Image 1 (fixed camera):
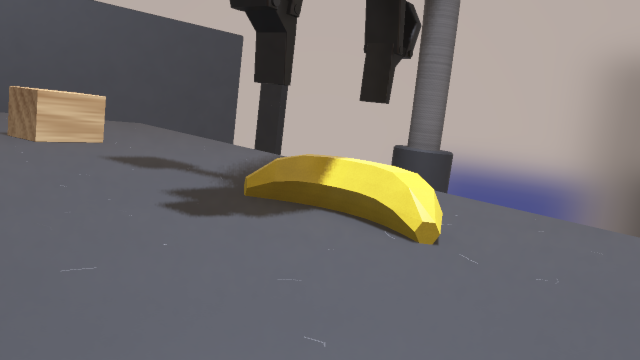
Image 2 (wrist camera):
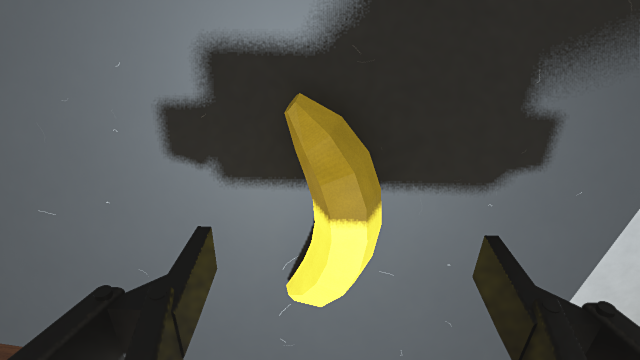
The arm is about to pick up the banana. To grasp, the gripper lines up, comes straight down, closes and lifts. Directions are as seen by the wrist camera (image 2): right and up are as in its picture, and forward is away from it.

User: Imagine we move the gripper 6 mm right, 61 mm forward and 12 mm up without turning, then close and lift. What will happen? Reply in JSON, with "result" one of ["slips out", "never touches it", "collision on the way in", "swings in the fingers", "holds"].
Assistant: {"result": "holds"}
